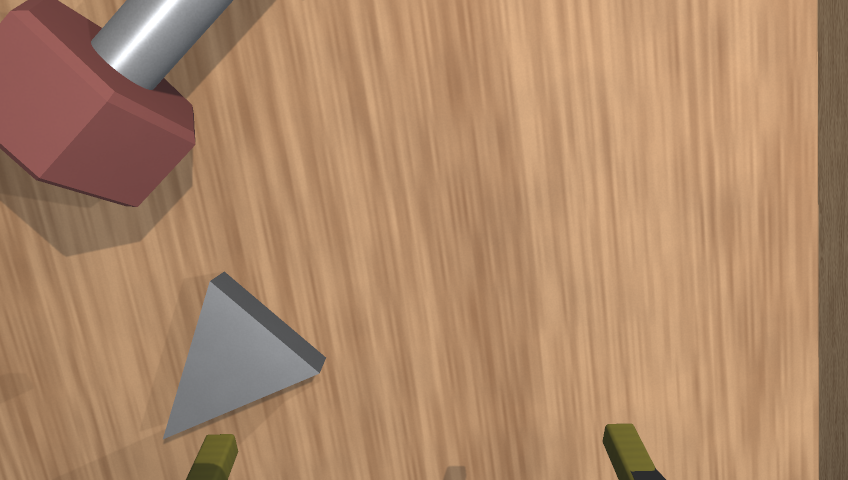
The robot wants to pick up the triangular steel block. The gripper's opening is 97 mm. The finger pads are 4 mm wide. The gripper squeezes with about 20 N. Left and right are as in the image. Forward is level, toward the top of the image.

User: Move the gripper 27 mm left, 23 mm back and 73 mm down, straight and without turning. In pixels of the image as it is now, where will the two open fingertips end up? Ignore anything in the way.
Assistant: (234, 392) and (471, 386)

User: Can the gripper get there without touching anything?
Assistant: Yes

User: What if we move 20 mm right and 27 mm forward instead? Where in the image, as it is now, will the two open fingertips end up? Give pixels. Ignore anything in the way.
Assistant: (309, 345) and (686, 336)

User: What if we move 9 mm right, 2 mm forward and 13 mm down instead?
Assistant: (284, 412) and (619, 403)
